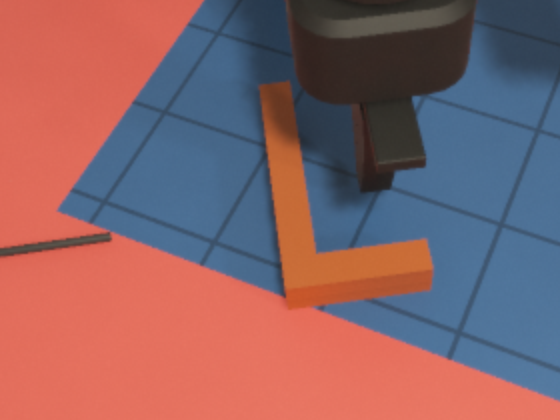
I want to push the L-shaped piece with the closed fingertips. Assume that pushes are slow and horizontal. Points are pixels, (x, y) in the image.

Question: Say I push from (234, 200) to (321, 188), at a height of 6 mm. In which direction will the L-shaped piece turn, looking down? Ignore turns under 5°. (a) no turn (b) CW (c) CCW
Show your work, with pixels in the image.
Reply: In the image, it goes mostly right.
The center of mass is at (313, 212).
The push's line passes above the center of mass.
Pushing right, above the center of mass, turns it clockwise.
Answer: b
